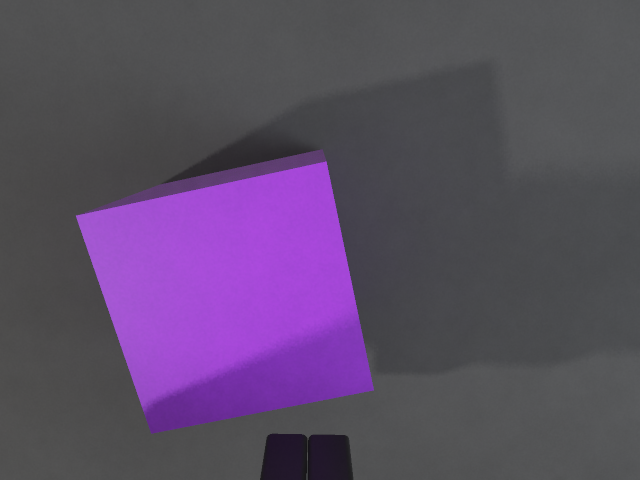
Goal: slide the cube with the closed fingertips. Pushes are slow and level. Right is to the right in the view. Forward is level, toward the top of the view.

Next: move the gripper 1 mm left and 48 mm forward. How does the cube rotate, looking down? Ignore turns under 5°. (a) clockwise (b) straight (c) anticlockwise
c

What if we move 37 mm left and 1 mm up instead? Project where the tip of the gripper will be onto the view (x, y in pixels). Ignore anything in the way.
(177, 461)

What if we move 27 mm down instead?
(309, 404)
